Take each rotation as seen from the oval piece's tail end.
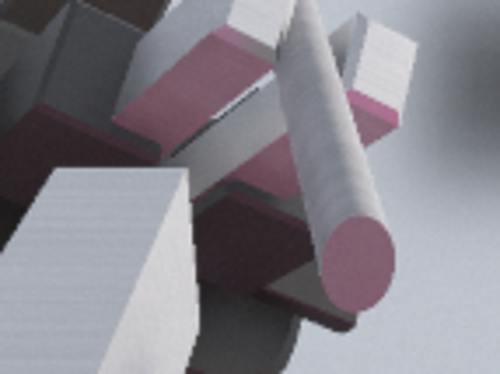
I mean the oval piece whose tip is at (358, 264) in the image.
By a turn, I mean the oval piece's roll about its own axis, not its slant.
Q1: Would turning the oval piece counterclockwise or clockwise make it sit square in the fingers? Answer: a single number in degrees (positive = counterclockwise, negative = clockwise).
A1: 31
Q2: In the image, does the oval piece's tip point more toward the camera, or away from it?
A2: toward
